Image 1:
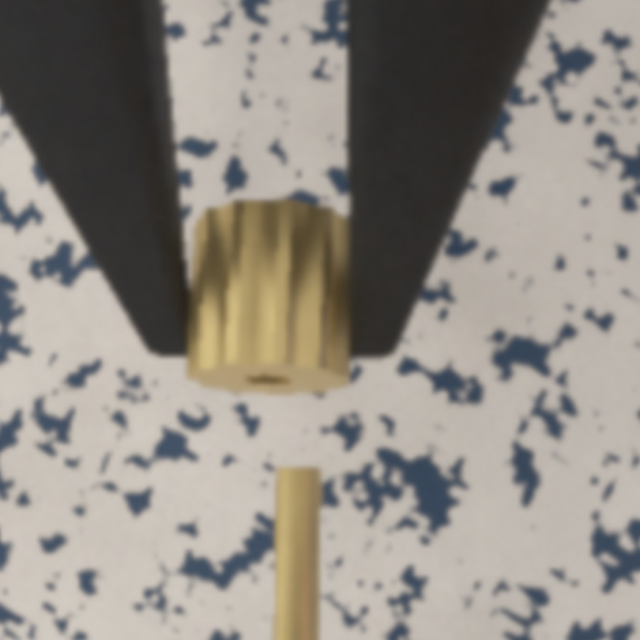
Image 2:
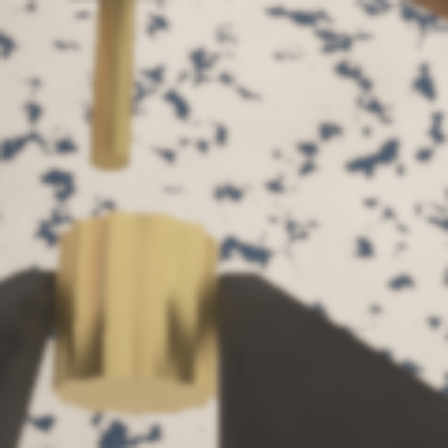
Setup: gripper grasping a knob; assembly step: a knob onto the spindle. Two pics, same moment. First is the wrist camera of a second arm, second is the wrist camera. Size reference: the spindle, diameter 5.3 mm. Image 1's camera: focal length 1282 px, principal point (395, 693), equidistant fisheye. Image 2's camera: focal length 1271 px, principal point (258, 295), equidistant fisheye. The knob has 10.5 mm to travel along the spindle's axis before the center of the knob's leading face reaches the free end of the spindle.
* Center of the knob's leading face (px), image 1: (268, 380)
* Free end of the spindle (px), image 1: (298, 468)
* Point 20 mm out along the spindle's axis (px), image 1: (302, 302)
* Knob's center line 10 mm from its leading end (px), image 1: (271, 299)
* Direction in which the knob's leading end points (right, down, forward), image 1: [-0.03, 1.00, 0.04]
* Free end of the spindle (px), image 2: (109, 162)
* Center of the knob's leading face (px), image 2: (138, 240)
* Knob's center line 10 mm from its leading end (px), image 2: (135, 319)
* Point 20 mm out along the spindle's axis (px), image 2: (104, 313)
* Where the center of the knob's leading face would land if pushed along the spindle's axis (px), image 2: (140, 163)
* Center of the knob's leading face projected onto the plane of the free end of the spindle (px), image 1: (266, 468)
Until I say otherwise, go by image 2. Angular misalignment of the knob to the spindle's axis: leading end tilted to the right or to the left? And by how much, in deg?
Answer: 1 degree right
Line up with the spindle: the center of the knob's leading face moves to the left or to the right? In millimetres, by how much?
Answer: 3.8 mm left
